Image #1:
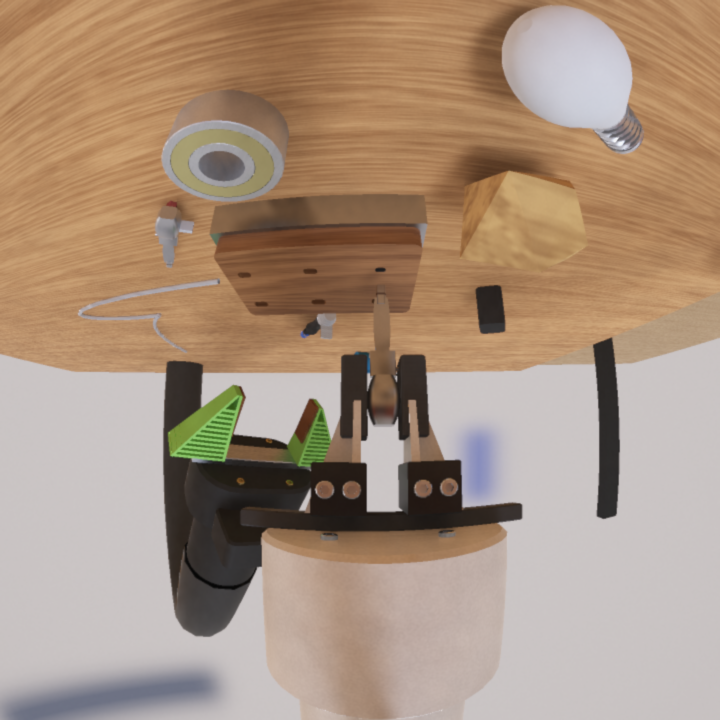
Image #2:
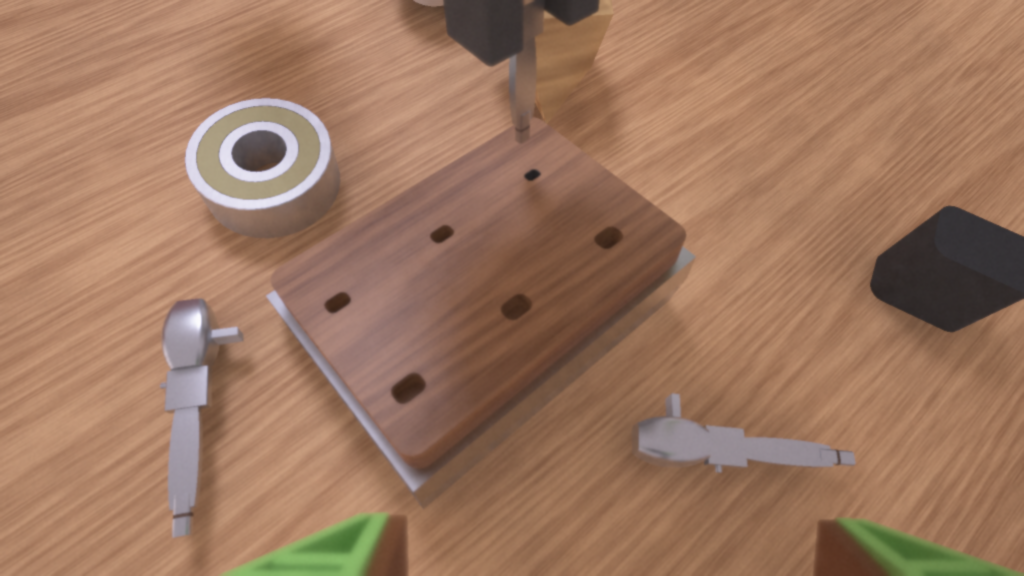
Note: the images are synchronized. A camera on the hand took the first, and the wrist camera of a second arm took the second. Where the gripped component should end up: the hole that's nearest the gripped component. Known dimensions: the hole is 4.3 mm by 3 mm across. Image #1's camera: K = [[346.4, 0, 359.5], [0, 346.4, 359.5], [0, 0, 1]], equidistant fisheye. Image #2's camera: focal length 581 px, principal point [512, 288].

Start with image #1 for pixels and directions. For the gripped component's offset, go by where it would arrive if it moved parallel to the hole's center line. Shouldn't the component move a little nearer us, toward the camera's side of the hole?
No
